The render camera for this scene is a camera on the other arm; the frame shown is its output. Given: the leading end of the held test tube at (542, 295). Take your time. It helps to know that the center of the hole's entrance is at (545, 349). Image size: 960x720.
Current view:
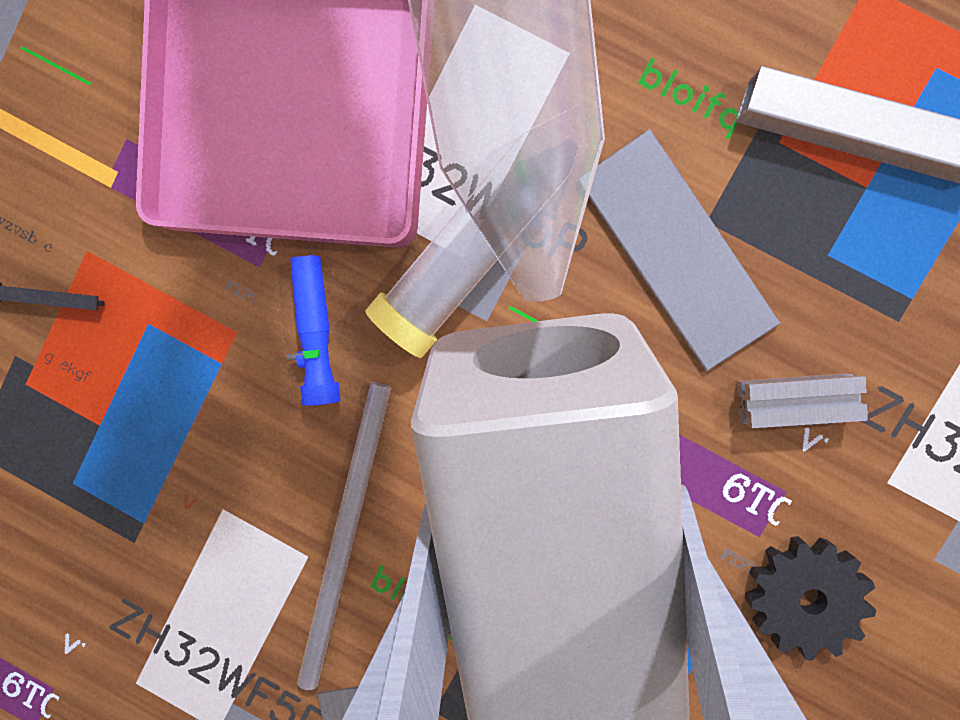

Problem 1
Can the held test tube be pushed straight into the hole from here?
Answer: No. Swing the held test tube's rear end 2° right, pivoting on its tip. Shift the held test tube 0.5 mm left and 4.6 mm away from the camera. Then push it straight in.
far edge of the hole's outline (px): (543, 327)
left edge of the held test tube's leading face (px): (523, 298)
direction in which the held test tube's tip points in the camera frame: [0.17, 0.92, 0.35]
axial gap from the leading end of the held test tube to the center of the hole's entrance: 12.4 mm
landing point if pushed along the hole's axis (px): (548, 357)
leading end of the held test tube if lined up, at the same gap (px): (538, 289)
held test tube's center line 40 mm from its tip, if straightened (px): (517, 64)
